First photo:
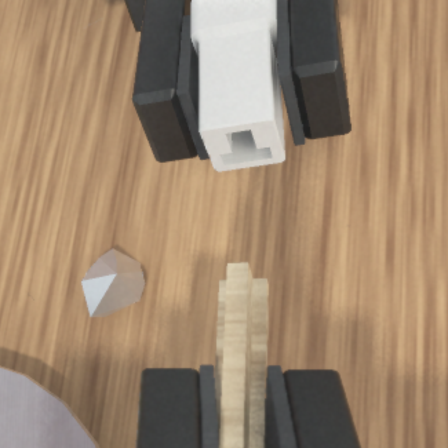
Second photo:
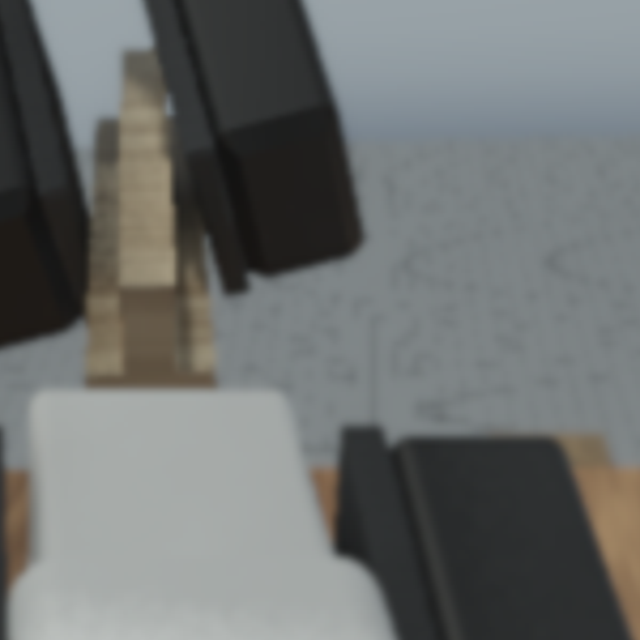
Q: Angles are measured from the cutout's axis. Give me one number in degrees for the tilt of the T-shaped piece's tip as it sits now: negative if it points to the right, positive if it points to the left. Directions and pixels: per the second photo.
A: +3°
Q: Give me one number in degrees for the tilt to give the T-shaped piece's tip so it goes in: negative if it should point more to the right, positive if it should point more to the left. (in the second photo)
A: -3°
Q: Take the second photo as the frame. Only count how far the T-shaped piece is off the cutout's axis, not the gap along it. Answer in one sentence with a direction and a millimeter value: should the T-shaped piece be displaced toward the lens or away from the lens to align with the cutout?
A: It should be displaced 1 mm toward the lens.
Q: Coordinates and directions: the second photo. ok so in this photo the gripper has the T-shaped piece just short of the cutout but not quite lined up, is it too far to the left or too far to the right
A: too far to the right
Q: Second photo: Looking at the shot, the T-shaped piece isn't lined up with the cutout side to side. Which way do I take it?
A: Left
